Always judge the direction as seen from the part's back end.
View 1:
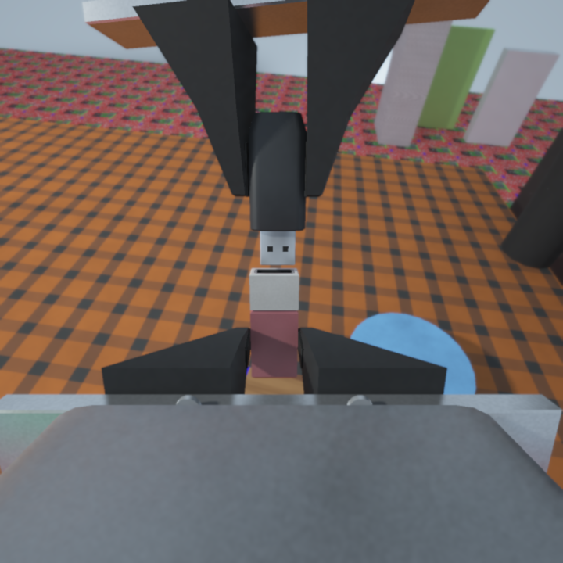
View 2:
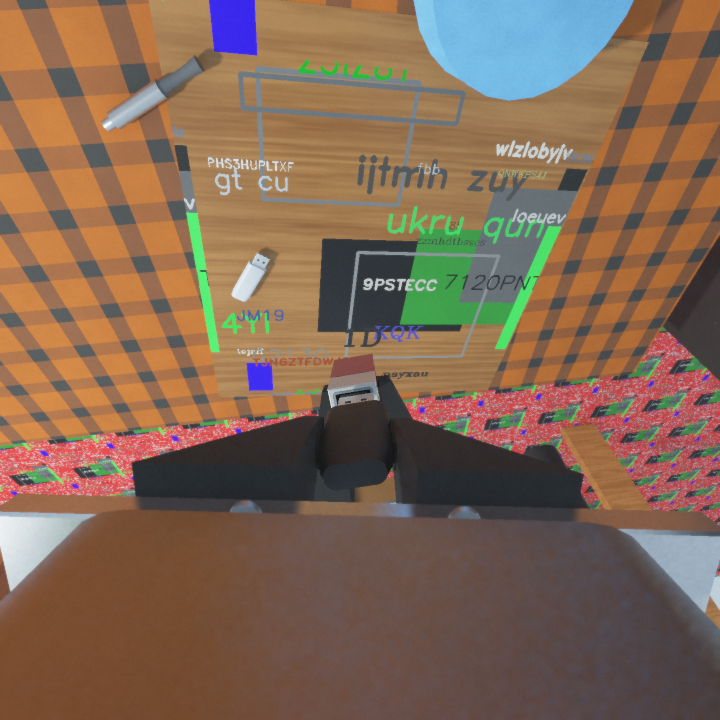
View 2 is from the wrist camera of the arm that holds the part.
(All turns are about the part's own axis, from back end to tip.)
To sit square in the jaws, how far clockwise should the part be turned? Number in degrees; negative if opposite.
11
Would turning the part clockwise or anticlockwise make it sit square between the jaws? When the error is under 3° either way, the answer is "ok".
clockwise
